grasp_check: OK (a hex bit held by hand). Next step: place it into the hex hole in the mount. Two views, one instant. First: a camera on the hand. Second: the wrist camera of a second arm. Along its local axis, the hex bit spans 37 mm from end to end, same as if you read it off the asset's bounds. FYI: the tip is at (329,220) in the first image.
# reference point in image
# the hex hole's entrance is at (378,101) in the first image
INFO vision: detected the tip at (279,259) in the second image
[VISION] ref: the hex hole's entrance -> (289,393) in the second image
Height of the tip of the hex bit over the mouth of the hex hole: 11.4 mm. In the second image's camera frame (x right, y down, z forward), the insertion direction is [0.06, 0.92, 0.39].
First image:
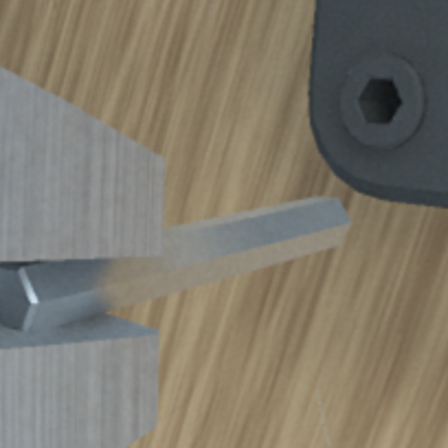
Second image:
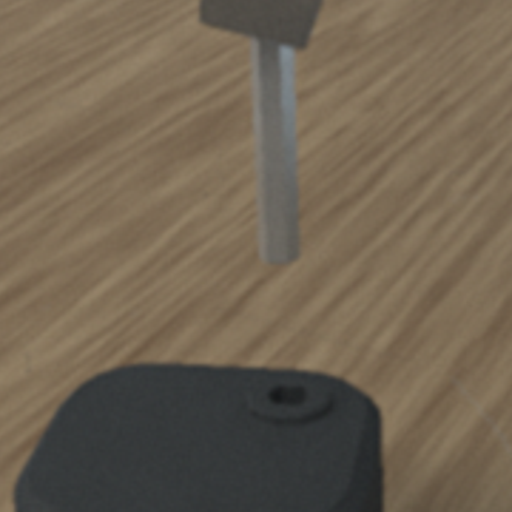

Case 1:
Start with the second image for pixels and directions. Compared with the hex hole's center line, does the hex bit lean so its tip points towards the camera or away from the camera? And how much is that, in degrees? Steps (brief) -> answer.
If it were straight, the hex bit would be seen about 66° from end-on
It's seen about 72° from end-on
Its back end leans 72 - 66 = 6° away from the camera, so its tip points towards the camera
Answer: 6° towards
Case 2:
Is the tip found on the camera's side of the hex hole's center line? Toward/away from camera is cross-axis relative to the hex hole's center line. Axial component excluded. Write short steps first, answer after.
The second image: tip at (279,259), hex hole at (289,393)
The first image: tip at (329,220), hex hole at (378,101)
Let g be the gap along the axis, d the offset away from the second image's camera, and s the offset to the right in the second image
s ≈ -0.5 mm
In the second image it looks 15.5 mm out along the axis: 0.88 g + 0.48 d = 15.5
In the first image it looks 11.1 mm across the axis (down is positive): 0.97 d + 0.24 s = 11.1
Solving: g = 11.3 mm, d = 11.6 mm
Answer: No
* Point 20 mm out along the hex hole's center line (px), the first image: (258,85)
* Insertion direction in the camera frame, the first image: [0.55, 0.02, 0.83]
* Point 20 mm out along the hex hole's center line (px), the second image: (283,230)
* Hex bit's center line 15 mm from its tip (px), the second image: (275,134)
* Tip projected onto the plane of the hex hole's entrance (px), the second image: (283,347)
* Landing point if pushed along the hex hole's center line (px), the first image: (391,216)
